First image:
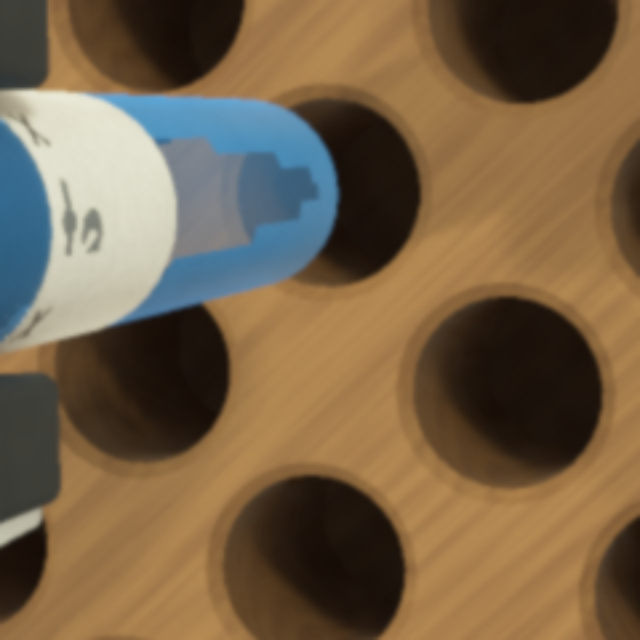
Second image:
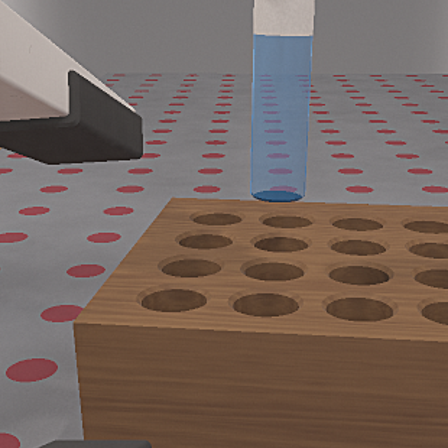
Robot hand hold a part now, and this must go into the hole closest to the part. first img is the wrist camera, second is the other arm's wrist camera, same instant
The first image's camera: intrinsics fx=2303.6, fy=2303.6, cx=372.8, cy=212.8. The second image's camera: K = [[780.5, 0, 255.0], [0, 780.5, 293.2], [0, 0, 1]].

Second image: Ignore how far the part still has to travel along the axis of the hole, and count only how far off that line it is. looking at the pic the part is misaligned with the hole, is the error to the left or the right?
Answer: to the right
